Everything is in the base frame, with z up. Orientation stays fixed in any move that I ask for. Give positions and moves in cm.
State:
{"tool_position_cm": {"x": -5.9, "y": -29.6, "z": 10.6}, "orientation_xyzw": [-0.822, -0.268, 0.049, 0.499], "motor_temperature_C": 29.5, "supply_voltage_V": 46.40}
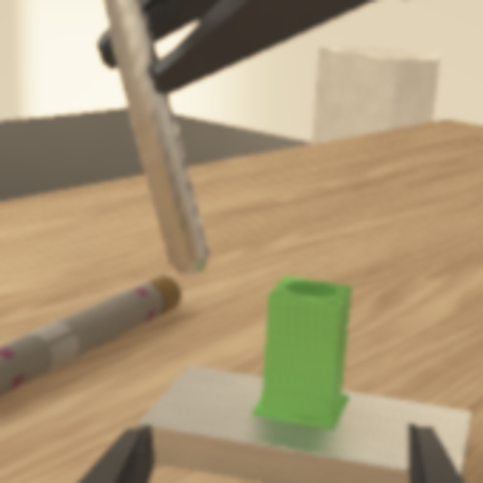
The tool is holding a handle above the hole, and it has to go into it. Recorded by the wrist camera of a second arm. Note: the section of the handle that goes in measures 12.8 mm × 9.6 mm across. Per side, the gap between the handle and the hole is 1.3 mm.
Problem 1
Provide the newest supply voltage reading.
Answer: 46.40 V
